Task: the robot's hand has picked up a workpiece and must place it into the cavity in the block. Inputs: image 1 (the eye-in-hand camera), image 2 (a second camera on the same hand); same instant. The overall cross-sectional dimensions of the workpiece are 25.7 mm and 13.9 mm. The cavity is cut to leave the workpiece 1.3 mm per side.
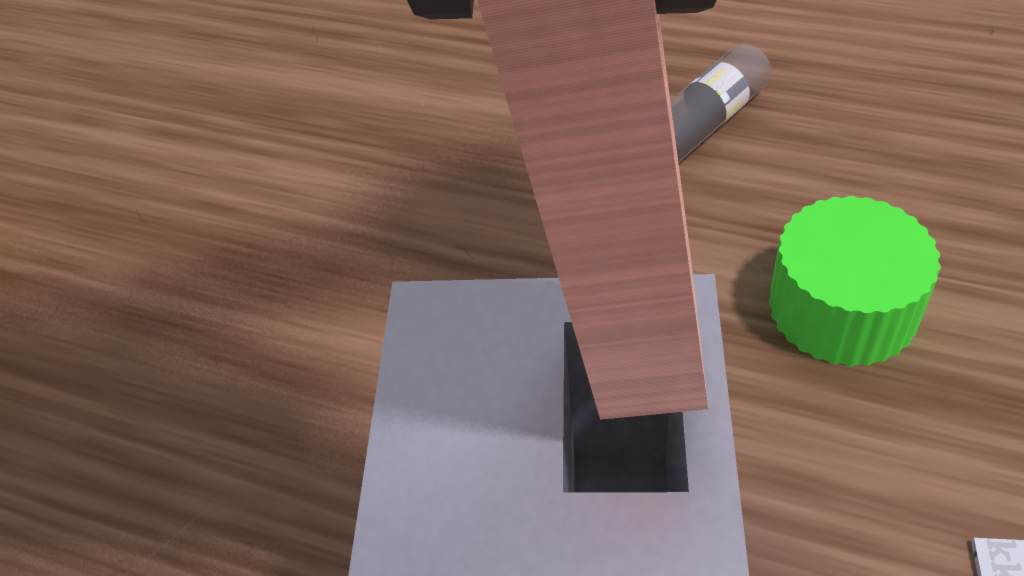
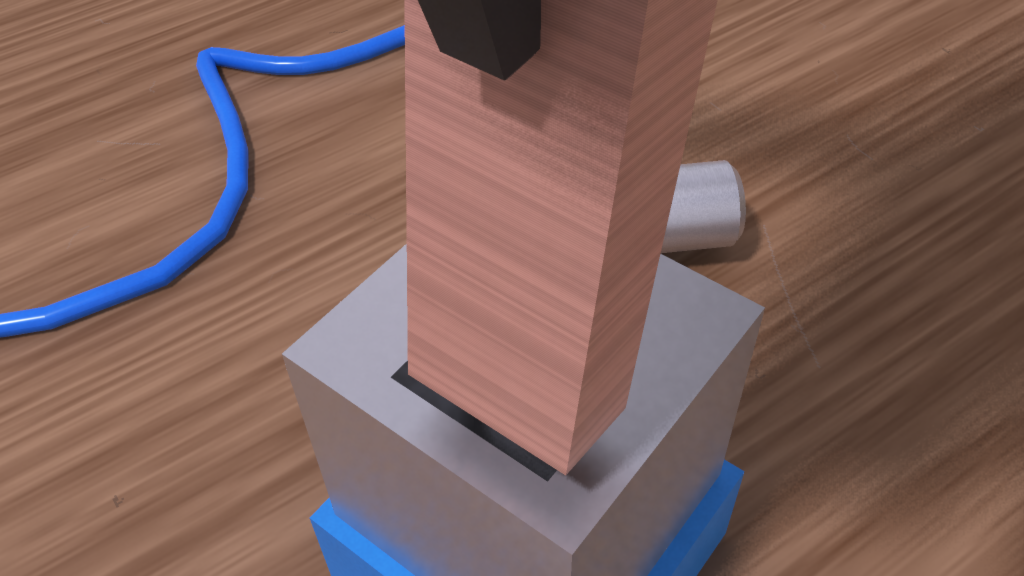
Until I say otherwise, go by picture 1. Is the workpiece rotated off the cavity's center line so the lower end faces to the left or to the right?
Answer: right

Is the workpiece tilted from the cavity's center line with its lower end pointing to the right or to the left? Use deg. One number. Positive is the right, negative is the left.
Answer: 8

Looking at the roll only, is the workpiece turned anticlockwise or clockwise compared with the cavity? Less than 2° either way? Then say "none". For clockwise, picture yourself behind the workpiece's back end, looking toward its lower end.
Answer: none

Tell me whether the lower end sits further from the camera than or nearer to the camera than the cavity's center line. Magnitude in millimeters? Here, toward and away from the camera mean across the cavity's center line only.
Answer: further, 5.7 mm

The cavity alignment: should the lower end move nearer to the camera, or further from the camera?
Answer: nearer
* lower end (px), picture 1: (648, 336)
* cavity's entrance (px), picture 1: (622, 401)
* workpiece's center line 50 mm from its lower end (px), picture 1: (589, 41)
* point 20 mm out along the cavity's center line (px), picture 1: (622, 314)
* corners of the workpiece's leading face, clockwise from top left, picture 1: (595, 271), (691, 259), (708, 410), (600, 420)
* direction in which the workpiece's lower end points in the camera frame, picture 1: [0.22, 0.62, 0.75]
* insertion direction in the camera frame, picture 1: [0.09, 0.63, 0.77]
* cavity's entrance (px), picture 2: (502, 387)
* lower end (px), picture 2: (515, 392)
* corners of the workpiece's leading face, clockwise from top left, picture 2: (407, 375), (472, 319), (625, 409), (565, 477)
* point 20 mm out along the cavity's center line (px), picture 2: (497, 298)
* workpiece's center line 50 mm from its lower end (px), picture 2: (550, 60)
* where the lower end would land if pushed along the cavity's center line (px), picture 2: (516, 425)
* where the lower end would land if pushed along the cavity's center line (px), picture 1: (647, 368)

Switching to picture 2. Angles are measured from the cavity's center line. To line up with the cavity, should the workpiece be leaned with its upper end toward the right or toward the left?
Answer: Its upper end should be leaned toward the left.

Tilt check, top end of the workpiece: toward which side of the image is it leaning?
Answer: Right
